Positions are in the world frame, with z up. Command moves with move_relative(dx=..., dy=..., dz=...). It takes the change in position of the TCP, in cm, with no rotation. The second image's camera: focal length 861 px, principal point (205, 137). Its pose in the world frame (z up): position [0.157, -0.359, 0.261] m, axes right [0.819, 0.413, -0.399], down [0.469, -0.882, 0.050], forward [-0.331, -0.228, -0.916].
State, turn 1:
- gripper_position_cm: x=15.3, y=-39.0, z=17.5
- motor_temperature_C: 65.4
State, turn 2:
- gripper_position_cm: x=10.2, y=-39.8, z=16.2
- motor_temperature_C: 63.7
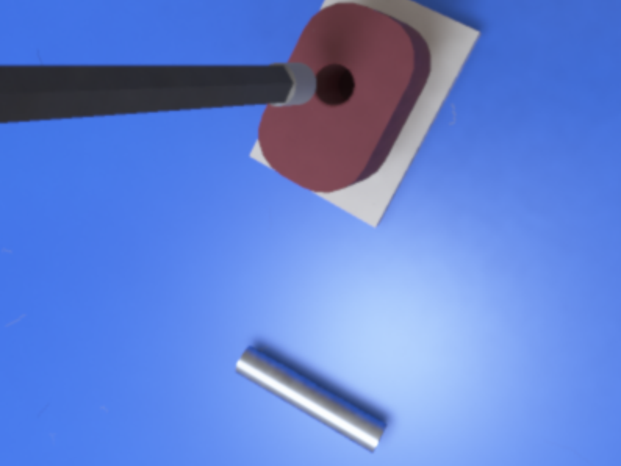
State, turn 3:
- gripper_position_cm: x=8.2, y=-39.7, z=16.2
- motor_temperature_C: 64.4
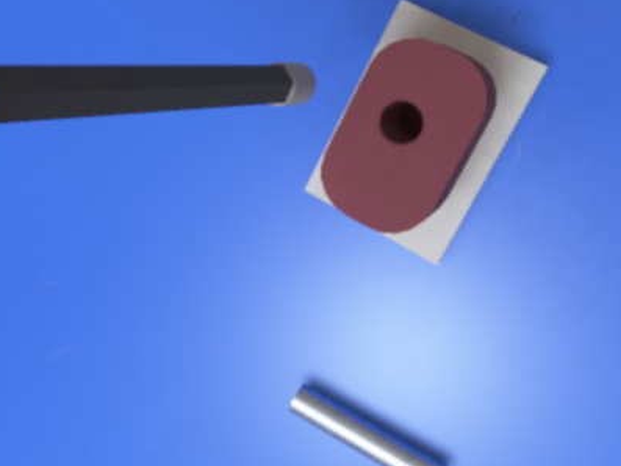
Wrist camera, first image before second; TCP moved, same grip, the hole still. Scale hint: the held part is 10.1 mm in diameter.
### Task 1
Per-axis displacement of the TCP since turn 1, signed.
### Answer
x=-7.1, y=-0.7, z=-1.3
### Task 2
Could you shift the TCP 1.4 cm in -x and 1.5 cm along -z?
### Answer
move_relative(dx=-1.4, dy=0.0, dz=-1.5)
